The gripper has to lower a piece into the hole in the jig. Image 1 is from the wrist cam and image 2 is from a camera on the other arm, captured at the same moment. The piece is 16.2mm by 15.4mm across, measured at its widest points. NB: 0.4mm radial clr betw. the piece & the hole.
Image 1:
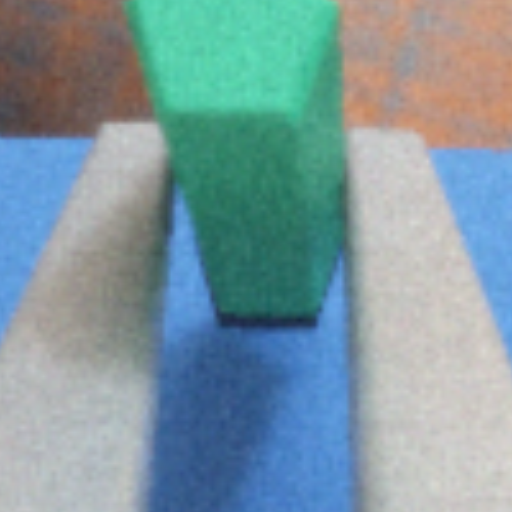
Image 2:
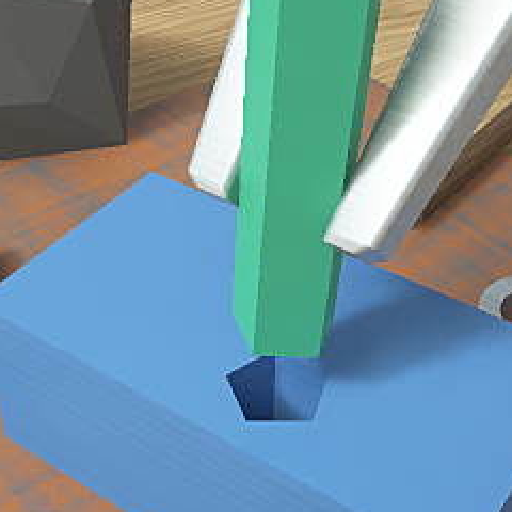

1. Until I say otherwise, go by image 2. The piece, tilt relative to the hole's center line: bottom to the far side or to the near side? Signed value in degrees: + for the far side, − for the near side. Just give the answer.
+2
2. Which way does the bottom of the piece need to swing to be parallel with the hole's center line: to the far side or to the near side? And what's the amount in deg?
2° to the near side
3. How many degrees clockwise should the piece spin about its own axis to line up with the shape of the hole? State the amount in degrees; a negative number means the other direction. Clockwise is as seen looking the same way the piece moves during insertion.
0
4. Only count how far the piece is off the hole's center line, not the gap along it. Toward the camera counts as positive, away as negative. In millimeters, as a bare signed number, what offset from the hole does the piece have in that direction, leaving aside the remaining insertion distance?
-1.1
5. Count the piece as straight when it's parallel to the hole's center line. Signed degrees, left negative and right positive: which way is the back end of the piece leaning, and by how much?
+3°
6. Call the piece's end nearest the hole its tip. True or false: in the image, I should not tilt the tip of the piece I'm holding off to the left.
True
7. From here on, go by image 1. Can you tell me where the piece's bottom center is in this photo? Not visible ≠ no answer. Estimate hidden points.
[270, 251]
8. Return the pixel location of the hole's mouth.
[268, 264]
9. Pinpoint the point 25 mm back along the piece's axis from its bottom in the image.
[259, 192]
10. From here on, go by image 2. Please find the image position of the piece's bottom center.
[283, 329]
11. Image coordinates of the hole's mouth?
[277, 387]
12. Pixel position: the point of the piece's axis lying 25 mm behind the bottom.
[296, 204]
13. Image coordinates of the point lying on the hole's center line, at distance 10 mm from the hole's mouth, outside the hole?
[279, 343]
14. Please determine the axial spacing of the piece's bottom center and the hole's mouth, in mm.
12.2
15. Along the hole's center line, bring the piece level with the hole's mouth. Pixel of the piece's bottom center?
[281, 382]
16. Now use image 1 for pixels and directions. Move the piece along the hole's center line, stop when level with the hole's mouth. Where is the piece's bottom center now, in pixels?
[269, 275]
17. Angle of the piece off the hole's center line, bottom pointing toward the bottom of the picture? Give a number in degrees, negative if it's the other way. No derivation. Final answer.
0
